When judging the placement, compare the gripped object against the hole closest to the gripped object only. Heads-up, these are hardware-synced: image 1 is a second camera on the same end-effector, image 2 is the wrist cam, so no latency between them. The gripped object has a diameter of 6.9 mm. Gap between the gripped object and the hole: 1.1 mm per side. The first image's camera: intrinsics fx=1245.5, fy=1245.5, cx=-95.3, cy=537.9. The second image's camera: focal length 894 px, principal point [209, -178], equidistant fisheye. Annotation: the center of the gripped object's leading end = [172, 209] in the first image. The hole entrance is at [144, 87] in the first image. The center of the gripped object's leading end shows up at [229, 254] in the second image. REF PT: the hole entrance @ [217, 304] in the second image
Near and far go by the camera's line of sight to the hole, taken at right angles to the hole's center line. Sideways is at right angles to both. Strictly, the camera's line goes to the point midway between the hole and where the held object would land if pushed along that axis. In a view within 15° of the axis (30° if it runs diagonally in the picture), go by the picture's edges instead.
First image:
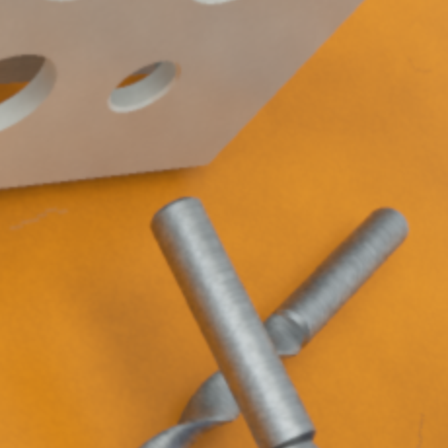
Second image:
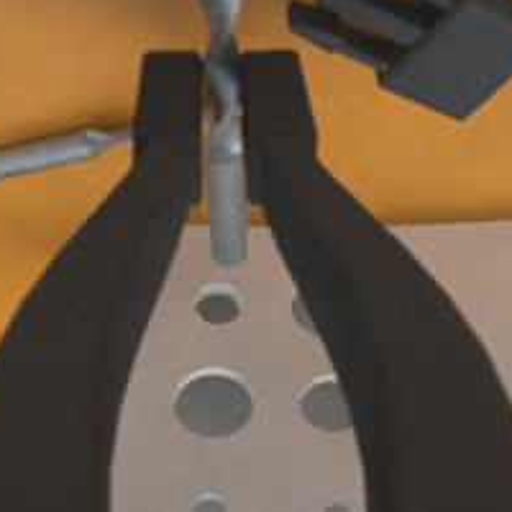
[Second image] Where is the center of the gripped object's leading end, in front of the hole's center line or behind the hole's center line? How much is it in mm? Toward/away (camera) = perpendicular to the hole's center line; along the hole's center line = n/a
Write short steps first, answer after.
The second image: leading end at [229, 254], hole at [217, 304]
The first image: leading end at [172, 209], hole at [144, 87]
Let g be the gap along the axis, d the offset away from the second image's camera, and s the offset to the right in the second image
s ≈ 2.1 mm
In the second image it looks 10.0 mm out along the axis: 0.49 g + 0.87 d - 0.01 s = 10.0
In the first image it looks 14.8 mm out along the axis: 0.9 g + 0.31 d - 0.32 s = 14.8
Solving: g = 16.4 mm, d = 2.3 mm
Final answer: Behind, 2.3 mm

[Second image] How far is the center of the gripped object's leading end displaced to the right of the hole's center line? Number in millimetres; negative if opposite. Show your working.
Leading end at [229, 254], hole at [217, 304]
Gap along the axis ≈ 16.5 mm
Pushed straight in, it lands at [228, 295]
Its miss has a component of 10.3 px to the right
Scale that way ≈ 4.86 px/mm
Offset = 10.3 / 4.86 = 2.1 mm
Final answer: +2.1

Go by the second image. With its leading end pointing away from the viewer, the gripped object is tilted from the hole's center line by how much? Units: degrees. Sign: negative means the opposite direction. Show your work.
If it were straight, the gripped object would be seen about 32° from end-on
It's seen about 32° from end-on
Its rear end leans 32 - 32 = 0°
Final answer: 0

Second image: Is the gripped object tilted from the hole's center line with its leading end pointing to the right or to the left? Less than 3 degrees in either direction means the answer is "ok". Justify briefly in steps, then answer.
Leading end at [229, 254]
50 mm back along its center line: [221, 81]
If it were straight, that would be at [234, 81]
The difference has a component of 13.3 px to the left
At about 6.49 px/mm, that's 13.3 / 6.49 = 2.0 mm
Its rear end leans asin(2.0 / 50) = 2° that way, so its leading end points to the right
Final answer: ok

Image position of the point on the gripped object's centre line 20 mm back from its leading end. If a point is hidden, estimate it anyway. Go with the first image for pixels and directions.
[241, 347]

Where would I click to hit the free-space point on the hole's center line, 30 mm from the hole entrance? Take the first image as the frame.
[239, 290]

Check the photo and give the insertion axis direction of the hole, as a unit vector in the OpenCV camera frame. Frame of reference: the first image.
[-0.35, -0.91, 0.22]

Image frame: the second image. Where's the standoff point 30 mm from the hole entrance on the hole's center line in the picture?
[218, 225]

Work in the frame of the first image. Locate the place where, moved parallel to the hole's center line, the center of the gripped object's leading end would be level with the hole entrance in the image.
[122, 99]
